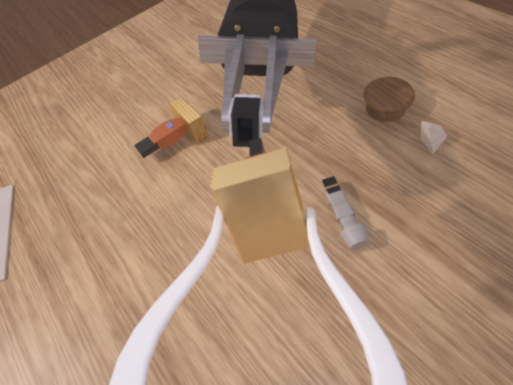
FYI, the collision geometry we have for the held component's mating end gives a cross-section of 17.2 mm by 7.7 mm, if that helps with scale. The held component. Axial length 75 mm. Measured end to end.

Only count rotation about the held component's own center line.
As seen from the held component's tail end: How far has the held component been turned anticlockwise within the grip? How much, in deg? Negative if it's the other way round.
18

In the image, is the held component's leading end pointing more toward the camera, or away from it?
away

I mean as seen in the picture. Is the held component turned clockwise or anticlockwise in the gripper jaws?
anticlockwise
